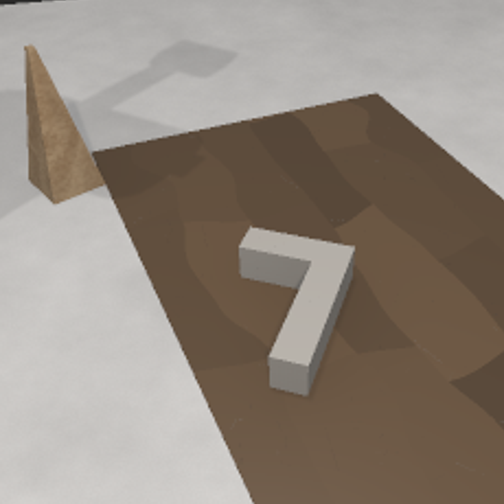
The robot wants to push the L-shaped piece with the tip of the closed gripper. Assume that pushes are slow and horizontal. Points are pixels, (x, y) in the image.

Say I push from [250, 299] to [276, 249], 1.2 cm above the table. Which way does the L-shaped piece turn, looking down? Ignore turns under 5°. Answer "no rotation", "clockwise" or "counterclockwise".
clockwise
